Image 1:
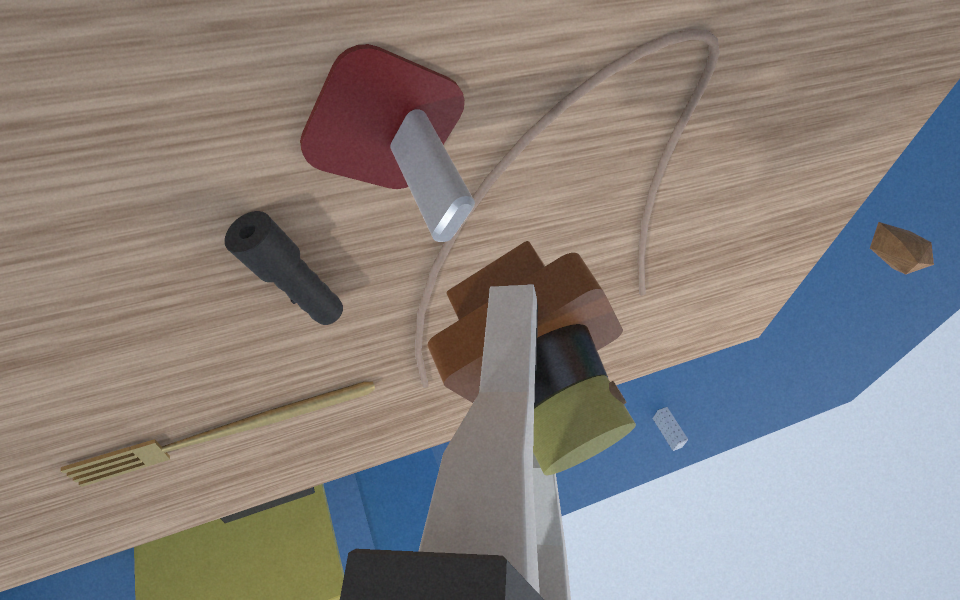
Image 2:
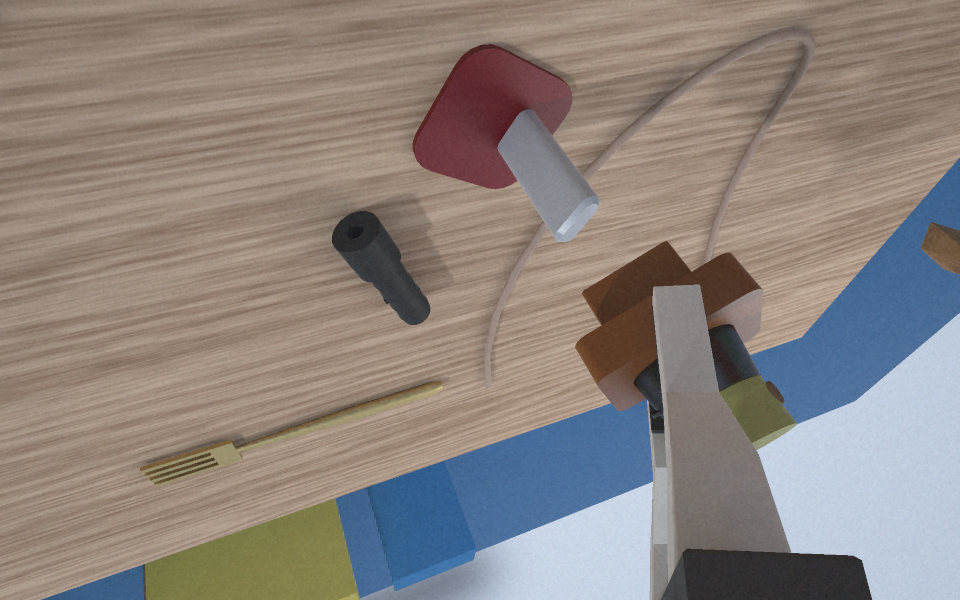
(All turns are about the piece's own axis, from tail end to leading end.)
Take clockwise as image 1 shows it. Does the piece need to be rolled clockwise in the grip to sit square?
Yes
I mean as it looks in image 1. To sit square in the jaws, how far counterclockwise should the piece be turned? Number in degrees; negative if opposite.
-13
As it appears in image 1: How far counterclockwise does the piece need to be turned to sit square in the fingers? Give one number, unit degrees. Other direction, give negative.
-13
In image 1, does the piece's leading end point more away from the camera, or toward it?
Away
